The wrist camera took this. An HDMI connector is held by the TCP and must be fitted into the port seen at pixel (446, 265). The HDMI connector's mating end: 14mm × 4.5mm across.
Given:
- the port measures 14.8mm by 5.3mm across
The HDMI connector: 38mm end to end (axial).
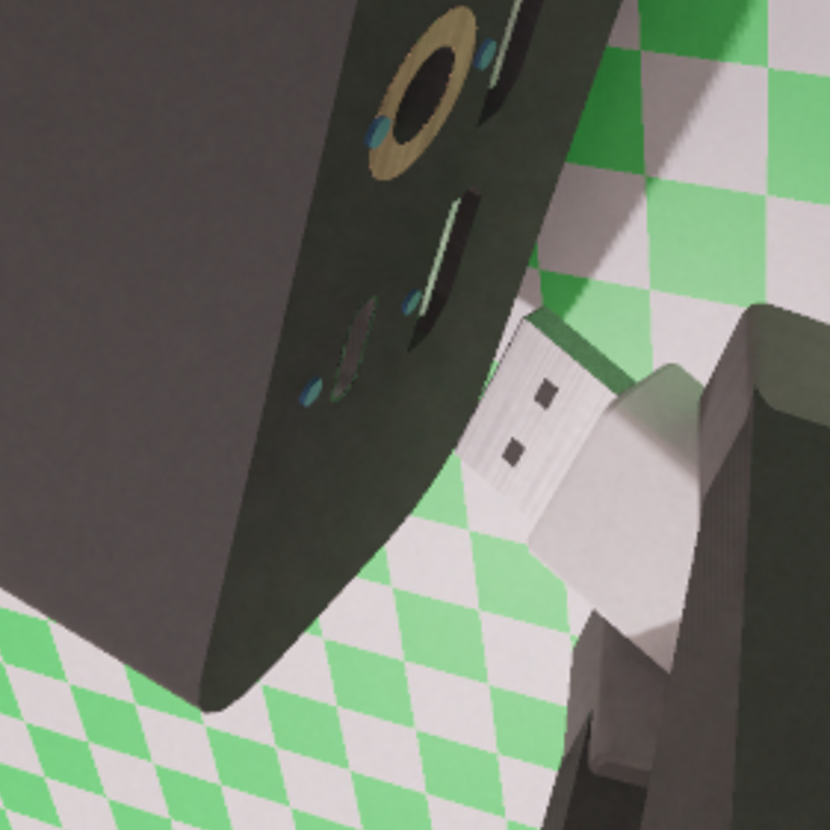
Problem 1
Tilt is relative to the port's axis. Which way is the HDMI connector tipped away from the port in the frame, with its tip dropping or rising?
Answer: rising
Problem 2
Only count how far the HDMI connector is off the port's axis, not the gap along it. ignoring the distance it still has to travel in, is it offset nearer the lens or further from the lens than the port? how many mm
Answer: nearer the lens, 1.5 mm
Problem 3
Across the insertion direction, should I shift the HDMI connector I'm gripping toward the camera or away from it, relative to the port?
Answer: I should shift it away from the camera.
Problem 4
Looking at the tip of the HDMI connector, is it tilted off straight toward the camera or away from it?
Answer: Away
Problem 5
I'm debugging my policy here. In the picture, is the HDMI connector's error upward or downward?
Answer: Downward
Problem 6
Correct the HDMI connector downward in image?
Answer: No
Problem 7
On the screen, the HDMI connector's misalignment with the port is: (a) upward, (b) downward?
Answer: (b) downward
